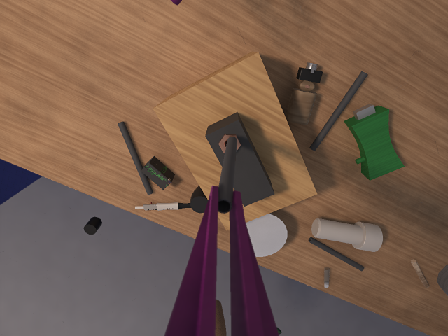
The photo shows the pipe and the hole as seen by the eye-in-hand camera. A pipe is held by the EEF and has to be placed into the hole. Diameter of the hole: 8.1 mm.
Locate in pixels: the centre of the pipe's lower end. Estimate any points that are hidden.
(232, 141)

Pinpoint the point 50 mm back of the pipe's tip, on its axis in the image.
(228, 165)

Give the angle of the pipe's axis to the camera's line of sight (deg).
18°

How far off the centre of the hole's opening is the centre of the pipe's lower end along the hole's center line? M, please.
Hard to tell at this size: roughly 0.000 to 0.016 m. A closer look would help.

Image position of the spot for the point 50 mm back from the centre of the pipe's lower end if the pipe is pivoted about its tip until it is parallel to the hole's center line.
(233, 166)

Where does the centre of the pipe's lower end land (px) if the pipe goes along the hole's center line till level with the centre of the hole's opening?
(232, 137)

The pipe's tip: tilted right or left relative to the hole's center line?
Right

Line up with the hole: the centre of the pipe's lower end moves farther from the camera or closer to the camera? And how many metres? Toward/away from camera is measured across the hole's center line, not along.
Farther, 0.006 m

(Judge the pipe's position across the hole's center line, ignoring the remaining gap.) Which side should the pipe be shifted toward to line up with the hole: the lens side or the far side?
the far side

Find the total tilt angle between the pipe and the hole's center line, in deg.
3°
